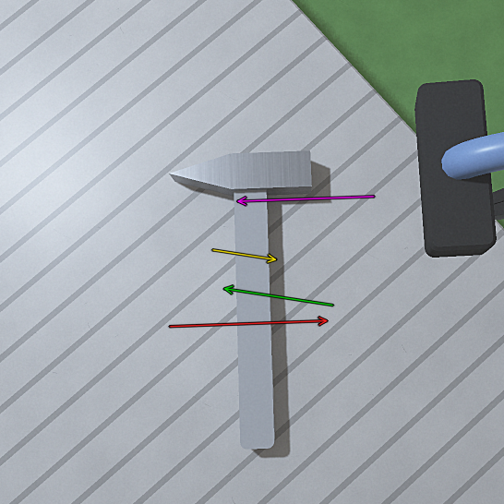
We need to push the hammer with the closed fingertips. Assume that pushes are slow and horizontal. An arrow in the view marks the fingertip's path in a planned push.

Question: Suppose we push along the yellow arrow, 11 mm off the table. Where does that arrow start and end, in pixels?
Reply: From (212, 249) to (275, 259)

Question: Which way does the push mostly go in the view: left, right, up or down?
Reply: right

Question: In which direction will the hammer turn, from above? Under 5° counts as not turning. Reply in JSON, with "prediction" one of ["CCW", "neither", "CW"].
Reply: {"prediction": "CCW"}
